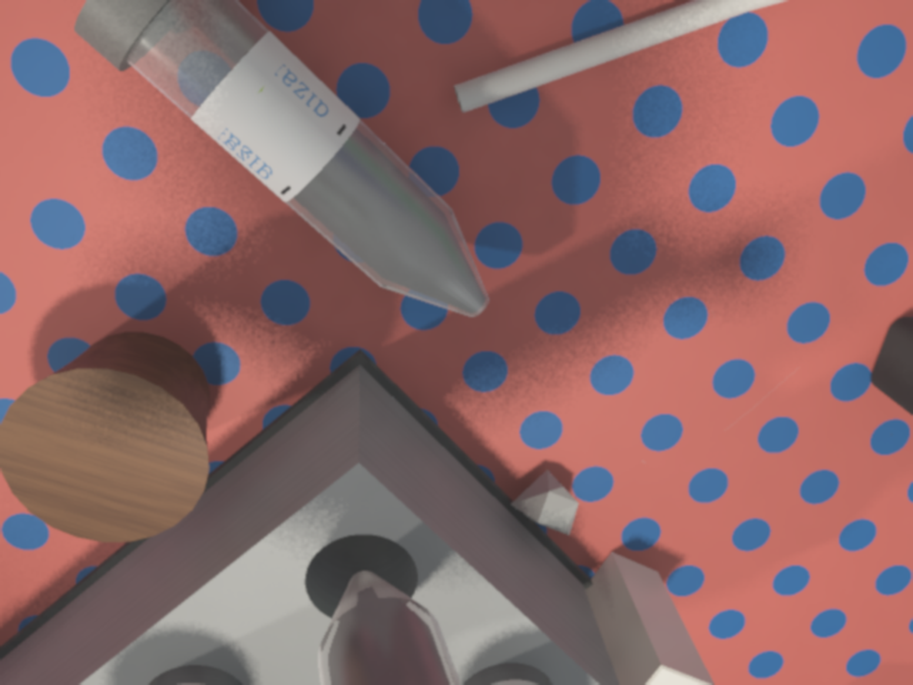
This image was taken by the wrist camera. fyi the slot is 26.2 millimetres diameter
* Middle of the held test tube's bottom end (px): (363, 582)
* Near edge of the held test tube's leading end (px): (363, 571)
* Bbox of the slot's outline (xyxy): [305, 534, 417, 624]
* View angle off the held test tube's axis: 36.8 degrees
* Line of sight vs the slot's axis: 39.8 degrees
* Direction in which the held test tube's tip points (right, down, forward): [-0.25, -0.32, 0.91]
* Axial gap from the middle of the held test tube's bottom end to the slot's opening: 2.1 mm
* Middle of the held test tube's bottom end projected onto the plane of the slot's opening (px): (363, 576)
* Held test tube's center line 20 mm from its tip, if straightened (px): (363, 647)

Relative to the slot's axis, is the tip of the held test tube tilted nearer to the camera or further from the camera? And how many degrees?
4.1 degrees further

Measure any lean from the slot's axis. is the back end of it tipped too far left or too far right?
right

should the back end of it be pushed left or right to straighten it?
left

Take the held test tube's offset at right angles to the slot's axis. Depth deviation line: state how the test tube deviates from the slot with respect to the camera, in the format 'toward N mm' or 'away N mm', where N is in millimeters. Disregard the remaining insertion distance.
toward 1.0 mm

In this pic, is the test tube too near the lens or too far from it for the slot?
Too near
